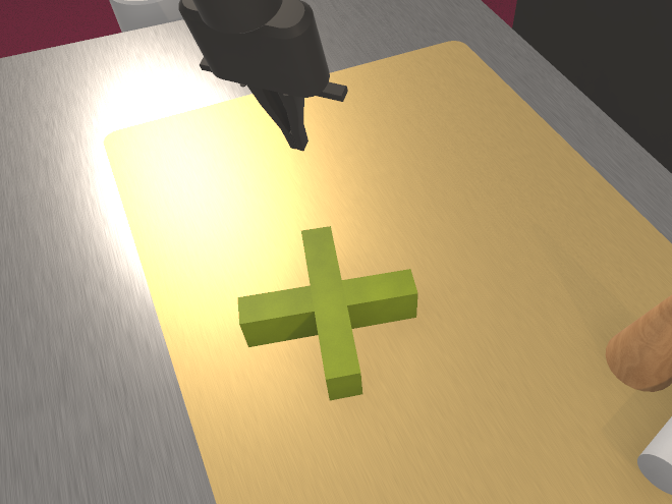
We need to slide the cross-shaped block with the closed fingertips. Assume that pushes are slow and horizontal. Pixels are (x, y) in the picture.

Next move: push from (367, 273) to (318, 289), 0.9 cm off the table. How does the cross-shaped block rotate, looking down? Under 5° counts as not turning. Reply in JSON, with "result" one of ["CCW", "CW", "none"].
{"result": "CCW"}
